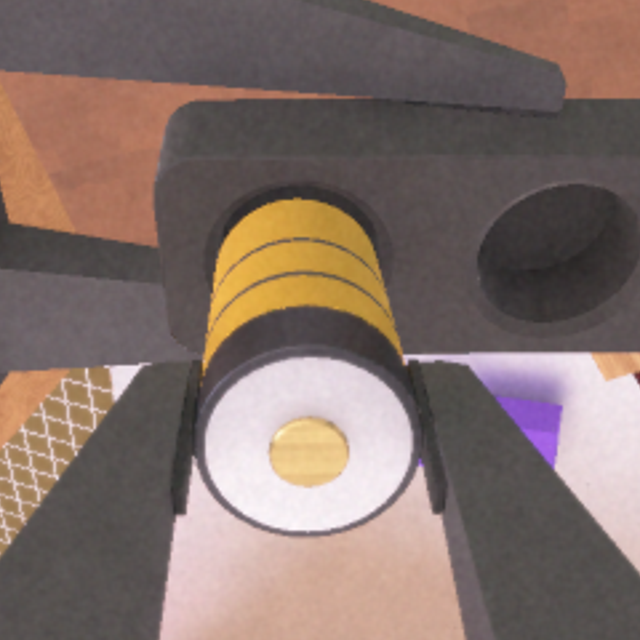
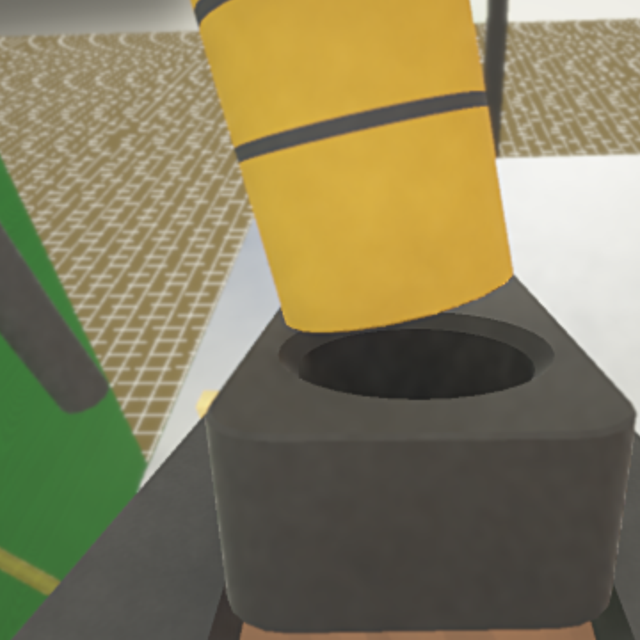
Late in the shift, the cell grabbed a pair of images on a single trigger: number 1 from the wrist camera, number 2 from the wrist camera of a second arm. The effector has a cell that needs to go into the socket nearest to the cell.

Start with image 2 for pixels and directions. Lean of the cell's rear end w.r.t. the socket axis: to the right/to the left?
left

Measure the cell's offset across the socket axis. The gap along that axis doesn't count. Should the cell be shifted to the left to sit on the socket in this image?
No
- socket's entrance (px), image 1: [298, 265]
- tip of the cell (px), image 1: [297, 277]
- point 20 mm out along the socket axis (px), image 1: [300, 341]
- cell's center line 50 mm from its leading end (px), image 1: [308, 449]
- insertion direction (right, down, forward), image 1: [-0.02, -0.69, 0.73]
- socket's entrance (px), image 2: [416, 346]
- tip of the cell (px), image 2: [399, 294]
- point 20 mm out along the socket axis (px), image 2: [417, 166]
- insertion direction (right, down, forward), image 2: [0.00, 0.94, 0.34]
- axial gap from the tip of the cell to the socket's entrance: 6 mm
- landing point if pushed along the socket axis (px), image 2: [399, 347]
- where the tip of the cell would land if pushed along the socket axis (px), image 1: [296, 255]

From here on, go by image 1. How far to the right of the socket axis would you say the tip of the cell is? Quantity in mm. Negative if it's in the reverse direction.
0

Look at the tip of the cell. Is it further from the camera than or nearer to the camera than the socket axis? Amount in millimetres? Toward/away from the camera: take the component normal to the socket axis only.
nearer, 2 mm

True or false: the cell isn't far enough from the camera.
True
